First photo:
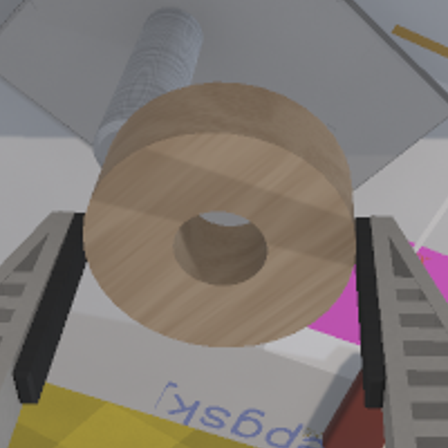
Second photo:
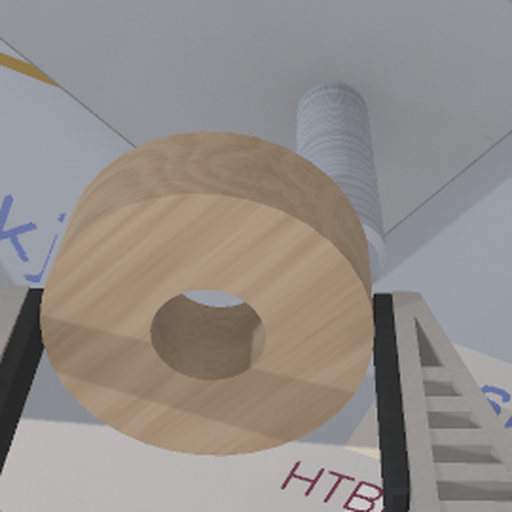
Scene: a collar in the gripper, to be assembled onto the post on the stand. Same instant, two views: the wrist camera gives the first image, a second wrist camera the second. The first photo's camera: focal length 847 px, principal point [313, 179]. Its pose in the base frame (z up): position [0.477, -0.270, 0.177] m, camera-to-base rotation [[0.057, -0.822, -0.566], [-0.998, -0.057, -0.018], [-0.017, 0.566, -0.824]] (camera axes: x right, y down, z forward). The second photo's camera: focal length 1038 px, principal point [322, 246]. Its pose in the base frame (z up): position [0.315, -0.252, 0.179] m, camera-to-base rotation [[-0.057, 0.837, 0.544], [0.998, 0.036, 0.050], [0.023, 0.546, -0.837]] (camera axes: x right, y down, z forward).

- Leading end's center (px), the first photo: [228, 191]
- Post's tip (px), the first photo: [129, 155]
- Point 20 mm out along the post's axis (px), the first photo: [103, 228]
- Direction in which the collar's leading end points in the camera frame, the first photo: [0.00, -0.56, 0.83]
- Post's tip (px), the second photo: [342, 262]
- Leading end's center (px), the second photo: [218, 265]
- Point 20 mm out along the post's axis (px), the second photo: [348, 351]
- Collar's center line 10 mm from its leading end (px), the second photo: [211, 309]
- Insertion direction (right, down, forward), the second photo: [-0.02, -0.55, 0.84]
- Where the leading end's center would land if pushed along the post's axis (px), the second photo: [220, 243]
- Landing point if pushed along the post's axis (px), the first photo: [231, 173]
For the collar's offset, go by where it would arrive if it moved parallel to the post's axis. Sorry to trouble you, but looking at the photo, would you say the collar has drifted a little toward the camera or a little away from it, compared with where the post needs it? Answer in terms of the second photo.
toward
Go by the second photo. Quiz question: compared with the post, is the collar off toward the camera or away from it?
Toward it
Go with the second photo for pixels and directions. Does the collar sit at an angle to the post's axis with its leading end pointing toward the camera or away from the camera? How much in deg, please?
1 deg toward
